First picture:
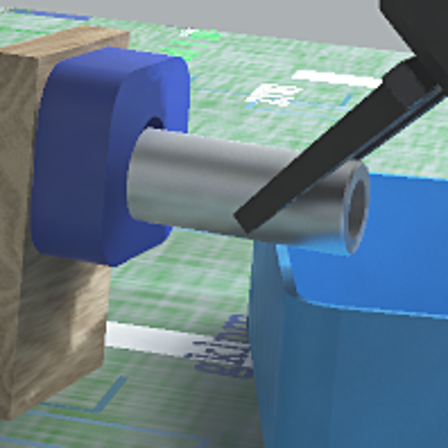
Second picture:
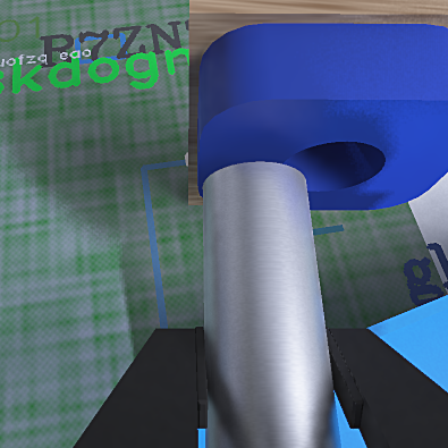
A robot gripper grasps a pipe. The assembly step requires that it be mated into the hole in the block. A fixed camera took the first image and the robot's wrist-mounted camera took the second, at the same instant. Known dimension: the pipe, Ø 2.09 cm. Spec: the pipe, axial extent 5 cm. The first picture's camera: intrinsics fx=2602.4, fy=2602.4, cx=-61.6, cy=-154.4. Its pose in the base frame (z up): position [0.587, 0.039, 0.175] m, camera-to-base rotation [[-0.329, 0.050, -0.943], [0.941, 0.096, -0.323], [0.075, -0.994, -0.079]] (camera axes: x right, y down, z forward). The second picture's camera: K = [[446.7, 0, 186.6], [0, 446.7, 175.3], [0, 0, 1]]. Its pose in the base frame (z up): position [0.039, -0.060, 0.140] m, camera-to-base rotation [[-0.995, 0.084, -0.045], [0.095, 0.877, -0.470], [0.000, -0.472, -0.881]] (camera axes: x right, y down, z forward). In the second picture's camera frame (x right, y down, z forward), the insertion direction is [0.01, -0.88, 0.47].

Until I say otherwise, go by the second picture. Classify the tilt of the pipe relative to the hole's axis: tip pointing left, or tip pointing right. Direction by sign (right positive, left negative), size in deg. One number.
0

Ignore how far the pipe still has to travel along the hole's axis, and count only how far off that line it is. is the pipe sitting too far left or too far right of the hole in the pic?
too far left

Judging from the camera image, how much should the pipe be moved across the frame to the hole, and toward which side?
16 mm toward the right

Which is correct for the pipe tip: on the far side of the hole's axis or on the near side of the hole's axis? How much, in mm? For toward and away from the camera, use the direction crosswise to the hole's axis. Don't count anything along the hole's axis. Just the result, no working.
5 mm to the near side
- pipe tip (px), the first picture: (143, 174)
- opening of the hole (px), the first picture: (149, 162)
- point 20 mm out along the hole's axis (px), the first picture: (231, 175)
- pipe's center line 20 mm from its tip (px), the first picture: (227, 187)
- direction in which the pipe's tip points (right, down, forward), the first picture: [-0.90, -0.10, 0.42]
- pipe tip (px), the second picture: (253, 187)
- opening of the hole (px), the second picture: (331, 168)
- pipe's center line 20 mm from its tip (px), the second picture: (260, 284)
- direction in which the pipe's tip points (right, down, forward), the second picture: [0.01, -0.88, 0.47]
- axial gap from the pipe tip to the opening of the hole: 5 mm
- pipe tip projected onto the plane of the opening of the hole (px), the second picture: (252, 167)
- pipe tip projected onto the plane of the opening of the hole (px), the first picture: (124, 170)

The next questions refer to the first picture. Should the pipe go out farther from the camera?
Yes

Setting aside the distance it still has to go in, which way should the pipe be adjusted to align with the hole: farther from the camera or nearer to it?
Farther
